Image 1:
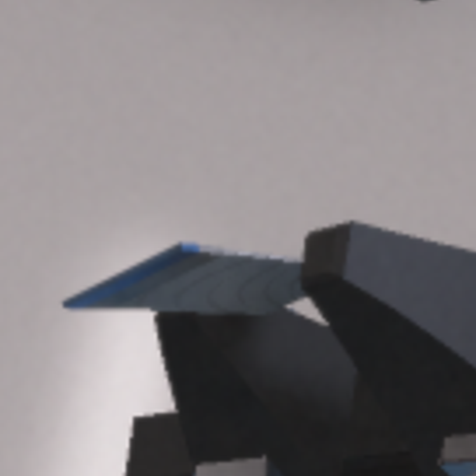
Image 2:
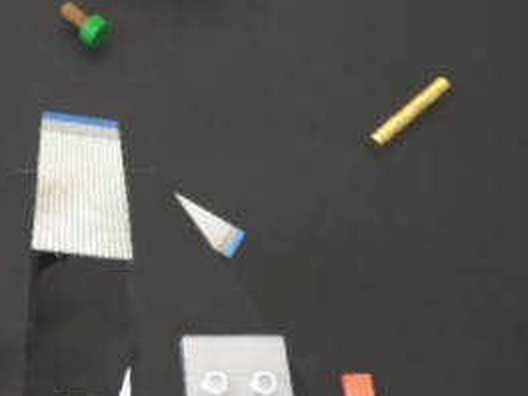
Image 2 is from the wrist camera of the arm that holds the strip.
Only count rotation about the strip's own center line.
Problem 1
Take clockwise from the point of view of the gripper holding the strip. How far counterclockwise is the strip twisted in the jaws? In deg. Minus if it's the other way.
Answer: -9
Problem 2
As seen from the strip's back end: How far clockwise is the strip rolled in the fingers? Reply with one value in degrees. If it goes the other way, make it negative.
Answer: 9
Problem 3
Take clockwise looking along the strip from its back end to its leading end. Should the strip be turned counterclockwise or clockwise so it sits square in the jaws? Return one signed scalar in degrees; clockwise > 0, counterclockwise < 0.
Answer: -9
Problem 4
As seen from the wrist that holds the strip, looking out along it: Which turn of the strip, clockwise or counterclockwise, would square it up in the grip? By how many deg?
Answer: 9 deg counterclockwise
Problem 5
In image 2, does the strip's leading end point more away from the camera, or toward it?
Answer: Away
